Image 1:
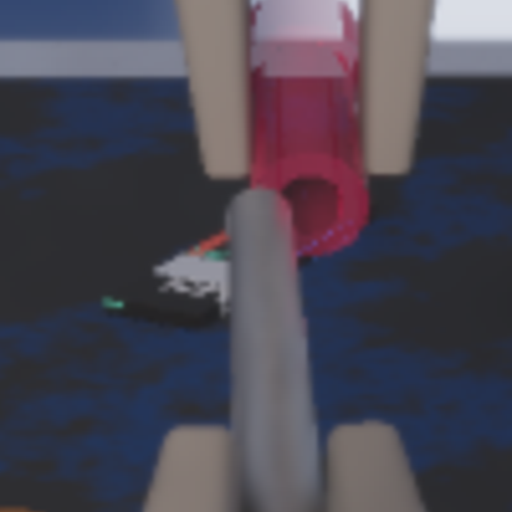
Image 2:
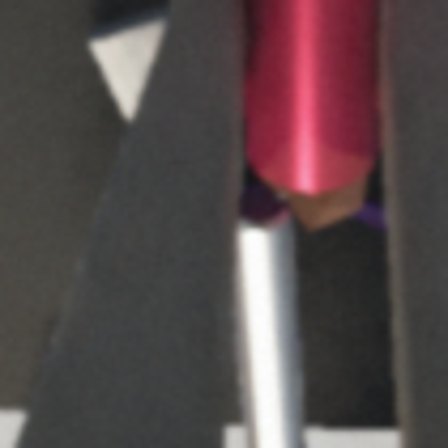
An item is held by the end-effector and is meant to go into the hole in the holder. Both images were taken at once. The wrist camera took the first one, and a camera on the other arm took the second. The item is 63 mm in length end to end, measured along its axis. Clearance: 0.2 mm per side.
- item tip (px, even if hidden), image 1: (258, 214)
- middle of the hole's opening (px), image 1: (310, 205)
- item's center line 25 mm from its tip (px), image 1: (267, 335)
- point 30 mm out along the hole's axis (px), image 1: (318, 358)
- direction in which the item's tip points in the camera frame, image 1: [-0.06, -0.32, 0.94]
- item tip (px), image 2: (257, 205)
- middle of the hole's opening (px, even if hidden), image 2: (312, 149)
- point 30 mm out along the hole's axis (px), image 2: (312, 349)
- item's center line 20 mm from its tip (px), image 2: (267, 343)
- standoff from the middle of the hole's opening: 6 mm
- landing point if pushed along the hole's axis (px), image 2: (256, 162)
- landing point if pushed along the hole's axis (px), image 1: (258, 189)

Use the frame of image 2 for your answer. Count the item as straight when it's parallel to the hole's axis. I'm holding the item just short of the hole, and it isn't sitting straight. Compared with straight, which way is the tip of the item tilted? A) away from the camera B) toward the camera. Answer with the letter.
A

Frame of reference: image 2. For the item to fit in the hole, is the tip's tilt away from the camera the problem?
Yes

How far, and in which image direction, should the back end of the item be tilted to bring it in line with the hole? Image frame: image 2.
1.9° to the left

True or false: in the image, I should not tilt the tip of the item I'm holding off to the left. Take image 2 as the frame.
True

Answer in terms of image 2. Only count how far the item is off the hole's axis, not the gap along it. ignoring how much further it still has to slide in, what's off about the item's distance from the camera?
it's too close

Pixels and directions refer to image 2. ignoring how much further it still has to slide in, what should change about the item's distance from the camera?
make it farther

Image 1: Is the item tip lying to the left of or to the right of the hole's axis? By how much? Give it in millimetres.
5 mm left

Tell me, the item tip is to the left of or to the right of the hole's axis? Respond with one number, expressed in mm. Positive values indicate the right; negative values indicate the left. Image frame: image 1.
-5
